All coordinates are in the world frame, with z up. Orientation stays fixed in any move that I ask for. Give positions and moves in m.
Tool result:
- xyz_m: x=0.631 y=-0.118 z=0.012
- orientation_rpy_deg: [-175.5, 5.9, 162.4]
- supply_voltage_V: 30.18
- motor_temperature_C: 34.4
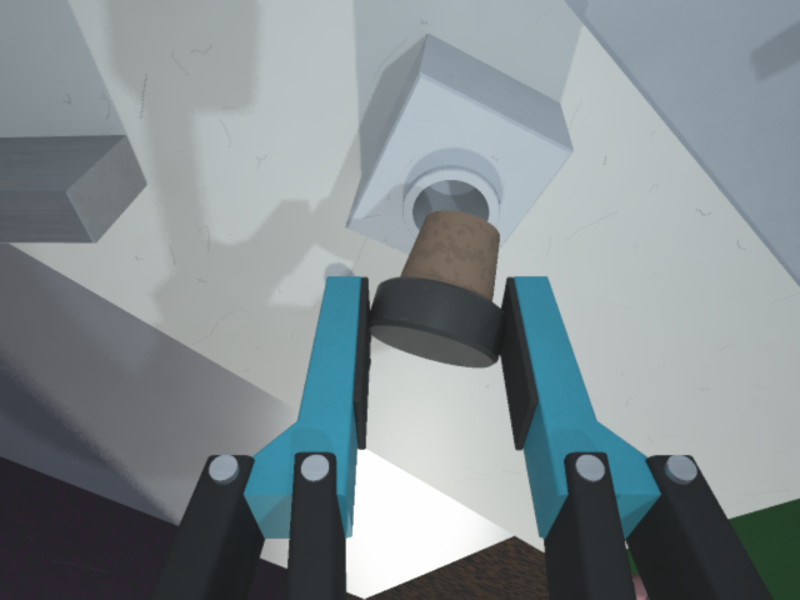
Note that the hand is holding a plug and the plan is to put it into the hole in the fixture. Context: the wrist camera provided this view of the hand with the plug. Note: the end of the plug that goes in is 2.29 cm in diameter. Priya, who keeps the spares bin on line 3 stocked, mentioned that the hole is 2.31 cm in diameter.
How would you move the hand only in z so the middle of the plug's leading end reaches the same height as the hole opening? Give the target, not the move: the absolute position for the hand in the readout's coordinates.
x=0.631 y=-0.118 z=-0.014

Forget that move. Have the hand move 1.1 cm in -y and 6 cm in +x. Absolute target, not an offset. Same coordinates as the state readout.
x=0.691 y=-0.129 z=0.012
